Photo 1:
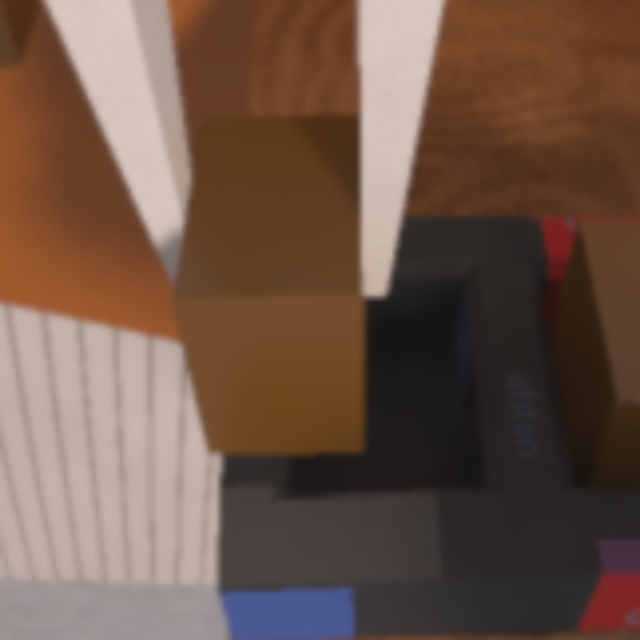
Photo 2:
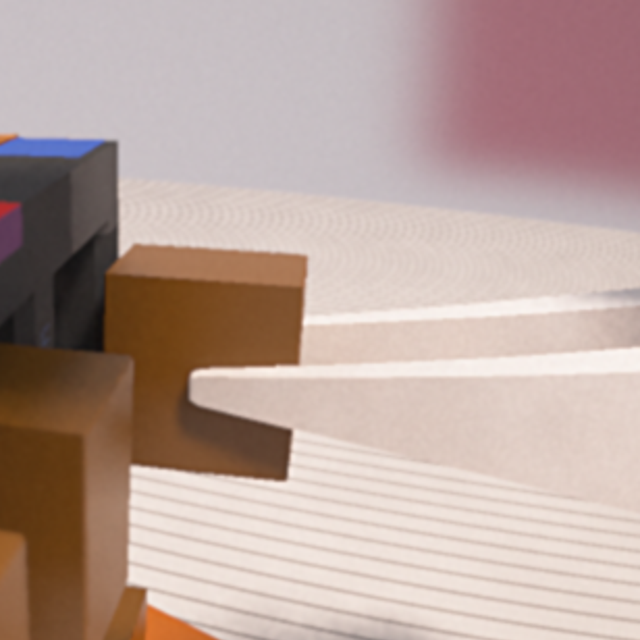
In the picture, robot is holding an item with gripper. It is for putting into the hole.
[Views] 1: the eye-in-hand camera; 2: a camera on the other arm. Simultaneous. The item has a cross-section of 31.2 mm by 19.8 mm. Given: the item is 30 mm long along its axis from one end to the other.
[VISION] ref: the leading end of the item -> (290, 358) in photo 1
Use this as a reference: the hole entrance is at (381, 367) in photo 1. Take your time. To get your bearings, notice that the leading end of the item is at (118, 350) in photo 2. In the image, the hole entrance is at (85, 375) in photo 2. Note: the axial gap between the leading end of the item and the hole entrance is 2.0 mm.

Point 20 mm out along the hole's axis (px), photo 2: (217, 388)

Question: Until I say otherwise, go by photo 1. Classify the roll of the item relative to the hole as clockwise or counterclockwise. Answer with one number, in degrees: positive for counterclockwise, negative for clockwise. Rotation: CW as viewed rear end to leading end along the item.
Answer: -2.2

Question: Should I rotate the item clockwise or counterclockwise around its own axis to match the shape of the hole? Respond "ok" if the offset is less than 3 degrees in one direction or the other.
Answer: ok
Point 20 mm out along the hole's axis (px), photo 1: (383, 266)
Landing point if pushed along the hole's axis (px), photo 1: (290, 367)
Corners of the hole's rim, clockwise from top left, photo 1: (287, 271), (464, 267), (489, 481), (285, 486)

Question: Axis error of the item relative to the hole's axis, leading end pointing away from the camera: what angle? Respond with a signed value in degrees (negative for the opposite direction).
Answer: 0.0
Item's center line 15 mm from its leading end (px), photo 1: (282, 283)
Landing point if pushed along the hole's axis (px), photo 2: (105, 348)
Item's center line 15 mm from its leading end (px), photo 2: (209, 358)

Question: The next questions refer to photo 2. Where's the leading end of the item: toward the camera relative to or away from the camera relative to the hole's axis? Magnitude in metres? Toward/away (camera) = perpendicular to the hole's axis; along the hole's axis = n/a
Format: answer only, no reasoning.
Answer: Away, 0.012 m

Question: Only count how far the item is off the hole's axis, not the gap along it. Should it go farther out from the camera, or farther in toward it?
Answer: Farther in toward the camera, 12 mm.
